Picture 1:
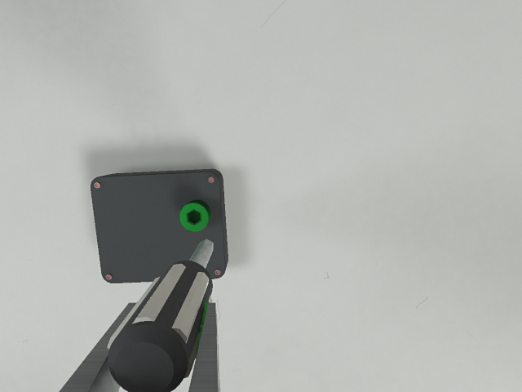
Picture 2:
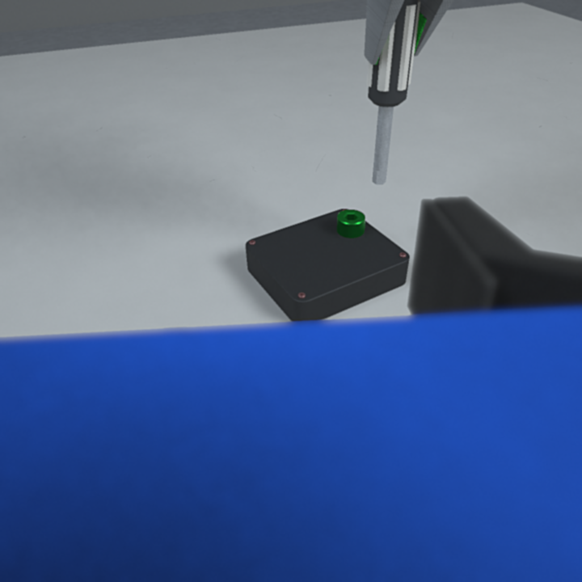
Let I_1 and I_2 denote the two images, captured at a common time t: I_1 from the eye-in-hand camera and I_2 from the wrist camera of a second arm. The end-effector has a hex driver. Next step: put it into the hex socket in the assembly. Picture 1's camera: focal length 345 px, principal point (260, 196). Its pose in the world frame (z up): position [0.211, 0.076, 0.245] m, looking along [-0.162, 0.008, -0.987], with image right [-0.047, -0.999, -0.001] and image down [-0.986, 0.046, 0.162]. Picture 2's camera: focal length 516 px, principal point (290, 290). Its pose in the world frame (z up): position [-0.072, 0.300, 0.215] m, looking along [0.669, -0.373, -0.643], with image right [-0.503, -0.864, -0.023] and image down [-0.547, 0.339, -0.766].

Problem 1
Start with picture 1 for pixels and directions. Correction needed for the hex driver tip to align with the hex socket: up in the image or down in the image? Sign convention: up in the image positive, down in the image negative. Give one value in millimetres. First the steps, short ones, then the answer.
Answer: Tip at (206, 245), hex socket at (193, 217)
Gap along the axis ≈ 26.6 mm
Pushed straight in, it lands at (213, 233)
Its miss has a component of 15.9 px down in the image
Scale that way ≈ 1.54 px/mm
Offset = 15.9 / 1.54 = 10.3 mm
Final answer: 10.3
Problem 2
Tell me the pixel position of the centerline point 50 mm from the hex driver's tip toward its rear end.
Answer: (188, 282)
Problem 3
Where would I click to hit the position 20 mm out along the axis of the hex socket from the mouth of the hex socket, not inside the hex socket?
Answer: (187, 225)
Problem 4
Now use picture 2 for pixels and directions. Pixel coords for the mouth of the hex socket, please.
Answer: (351, 216)
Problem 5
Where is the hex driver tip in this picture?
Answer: (378, 182)
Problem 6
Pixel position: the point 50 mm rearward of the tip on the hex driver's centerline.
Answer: (386, 102)
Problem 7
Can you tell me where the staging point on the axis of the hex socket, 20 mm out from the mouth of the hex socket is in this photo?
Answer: (353, 189)
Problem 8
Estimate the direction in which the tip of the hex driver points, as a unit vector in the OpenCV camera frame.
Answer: [0.02, 0.77, 0.64]
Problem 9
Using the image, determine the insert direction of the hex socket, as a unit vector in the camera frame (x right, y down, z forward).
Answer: [0.02, 0.77, 0.64]
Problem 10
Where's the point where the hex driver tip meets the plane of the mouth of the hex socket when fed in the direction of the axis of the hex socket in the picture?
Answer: (375, 218)
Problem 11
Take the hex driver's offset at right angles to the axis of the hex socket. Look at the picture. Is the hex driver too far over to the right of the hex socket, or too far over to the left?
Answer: right
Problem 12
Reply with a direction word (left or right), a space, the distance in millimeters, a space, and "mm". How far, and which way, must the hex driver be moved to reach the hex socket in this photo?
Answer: left 15.8 mm
